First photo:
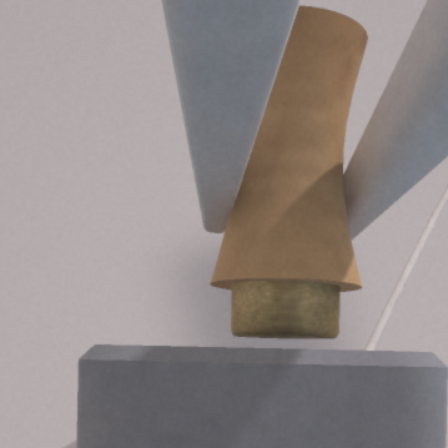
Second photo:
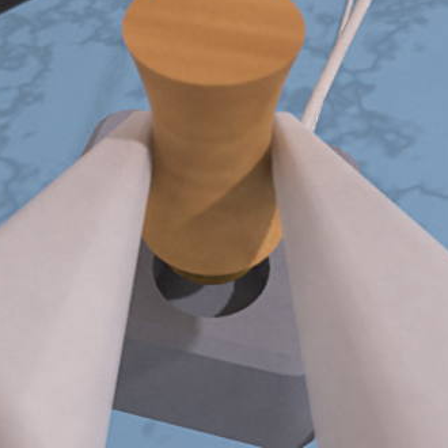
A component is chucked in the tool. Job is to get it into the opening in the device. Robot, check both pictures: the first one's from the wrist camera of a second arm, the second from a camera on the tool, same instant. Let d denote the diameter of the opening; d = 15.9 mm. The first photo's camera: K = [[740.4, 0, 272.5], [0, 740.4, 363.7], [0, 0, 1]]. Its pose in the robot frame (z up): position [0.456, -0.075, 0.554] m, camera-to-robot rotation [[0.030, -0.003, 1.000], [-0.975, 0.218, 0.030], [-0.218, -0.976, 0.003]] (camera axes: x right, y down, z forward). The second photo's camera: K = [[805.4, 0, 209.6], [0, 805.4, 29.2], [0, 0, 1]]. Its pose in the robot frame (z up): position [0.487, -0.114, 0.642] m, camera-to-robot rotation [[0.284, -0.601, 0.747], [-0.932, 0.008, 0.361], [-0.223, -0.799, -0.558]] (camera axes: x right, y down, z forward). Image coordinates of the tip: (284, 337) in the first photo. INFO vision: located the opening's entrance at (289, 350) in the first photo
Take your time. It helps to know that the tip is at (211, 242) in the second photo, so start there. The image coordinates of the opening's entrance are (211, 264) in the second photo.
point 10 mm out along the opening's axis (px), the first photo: (291, 270)
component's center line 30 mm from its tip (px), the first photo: (290, 103)
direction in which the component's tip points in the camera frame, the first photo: [-0.02, 1.00, 0.00]
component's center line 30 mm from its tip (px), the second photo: (213, 79)
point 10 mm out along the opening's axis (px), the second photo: (211, 217)
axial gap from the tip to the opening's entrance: 1.7 mm
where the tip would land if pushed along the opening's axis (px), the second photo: (211, 250)
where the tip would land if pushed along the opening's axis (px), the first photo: (284, 350)

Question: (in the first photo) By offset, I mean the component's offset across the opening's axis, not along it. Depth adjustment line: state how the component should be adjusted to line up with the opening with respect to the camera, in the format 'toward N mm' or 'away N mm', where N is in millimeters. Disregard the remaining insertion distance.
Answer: toward 2.2 mm

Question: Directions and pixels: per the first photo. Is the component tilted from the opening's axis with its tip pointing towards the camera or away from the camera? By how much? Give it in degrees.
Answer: 0 deg
